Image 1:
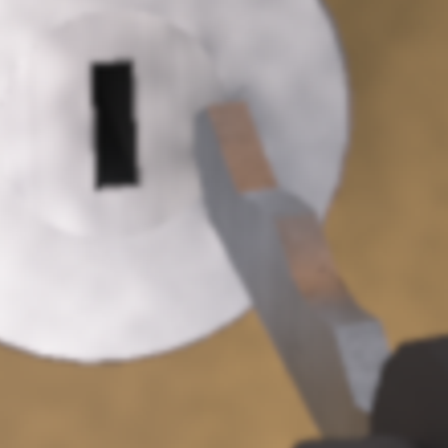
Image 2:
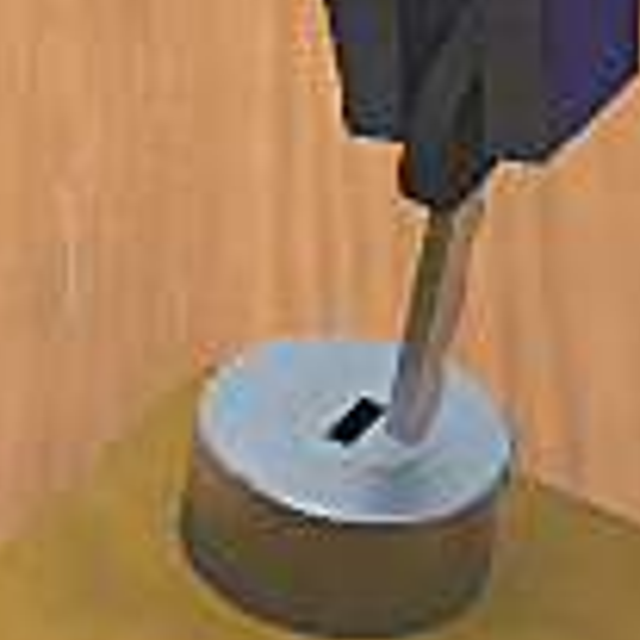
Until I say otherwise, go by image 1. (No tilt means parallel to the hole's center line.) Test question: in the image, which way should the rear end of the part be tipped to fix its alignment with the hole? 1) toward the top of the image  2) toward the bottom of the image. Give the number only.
1
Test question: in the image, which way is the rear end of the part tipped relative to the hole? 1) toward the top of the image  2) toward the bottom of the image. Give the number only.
2
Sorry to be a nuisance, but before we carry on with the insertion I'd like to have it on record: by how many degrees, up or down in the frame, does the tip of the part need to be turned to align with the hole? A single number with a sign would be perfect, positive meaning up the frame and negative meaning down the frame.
-12.6°
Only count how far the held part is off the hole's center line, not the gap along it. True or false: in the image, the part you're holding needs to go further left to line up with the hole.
True
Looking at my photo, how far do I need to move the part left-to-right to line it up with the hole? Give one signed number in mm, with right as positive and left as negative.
-5.3 mm
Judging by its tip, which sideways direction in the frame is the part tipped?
Left
